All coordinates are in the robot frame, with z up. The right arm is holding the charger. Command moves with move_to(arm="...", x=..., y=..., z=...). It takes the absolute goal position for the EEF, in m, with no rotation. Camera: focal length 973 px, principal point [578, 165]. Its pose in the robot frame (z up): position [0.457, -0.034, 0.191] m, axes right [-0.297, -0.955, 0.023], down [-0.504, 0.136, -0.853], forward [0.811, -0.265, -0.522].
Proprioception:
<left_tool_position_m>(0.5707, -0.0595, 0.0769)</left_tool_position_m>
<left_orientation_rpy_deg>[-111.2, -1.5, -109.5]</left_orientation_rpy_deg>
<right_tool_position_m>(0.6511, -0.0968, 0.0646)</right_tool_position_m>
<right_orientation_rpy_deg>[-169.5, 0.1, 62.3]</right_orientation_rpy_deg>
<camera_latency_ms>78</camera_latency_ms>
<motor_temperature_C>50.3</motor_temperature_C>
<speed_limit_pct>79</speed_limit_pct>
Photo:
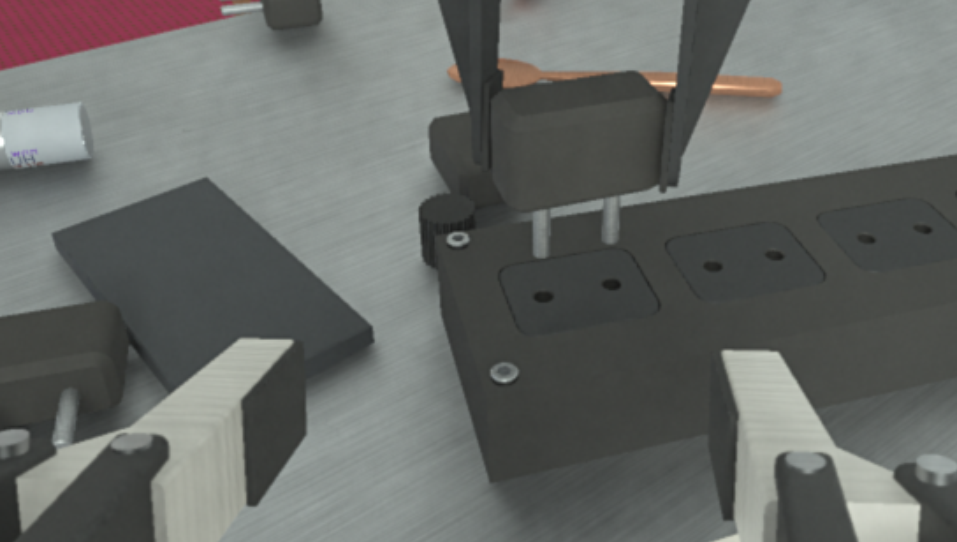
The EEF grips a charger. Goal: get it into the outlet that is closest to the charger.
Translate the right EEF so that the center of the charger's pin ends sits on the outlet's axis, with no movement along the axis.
move_to(arm="right", x=0.6488, y=-0.0969, z=0.0646)
